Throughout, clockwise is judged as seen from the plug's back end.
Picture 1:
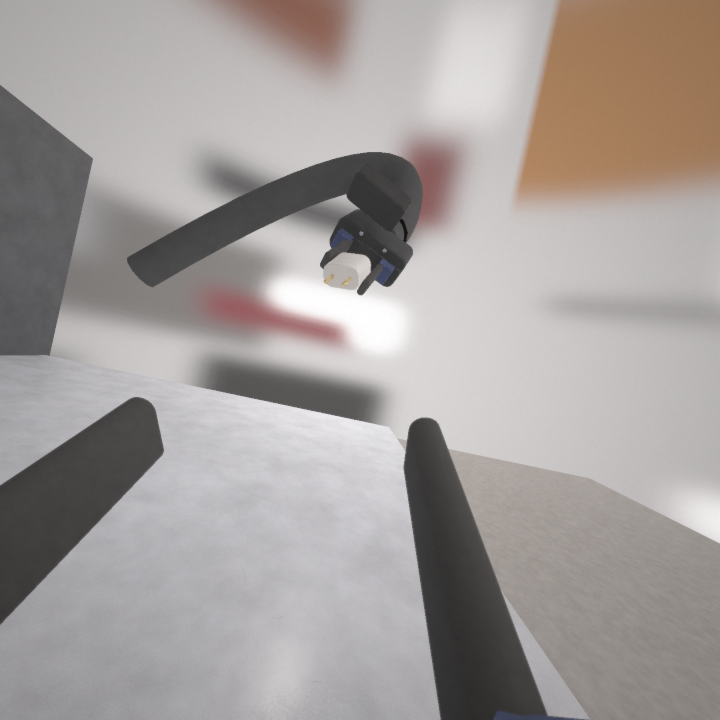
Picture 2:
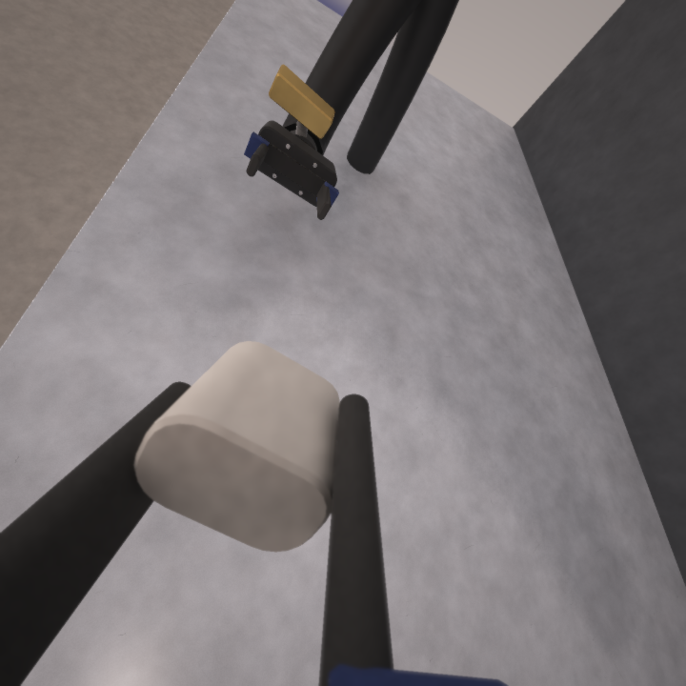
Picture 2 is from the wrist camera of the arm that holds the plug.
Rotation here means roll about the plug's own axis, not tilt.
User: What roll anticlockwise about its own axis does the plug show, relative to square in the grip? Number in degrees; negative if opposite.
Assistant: -29

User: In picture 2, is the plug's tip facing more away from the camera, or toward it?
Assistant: away
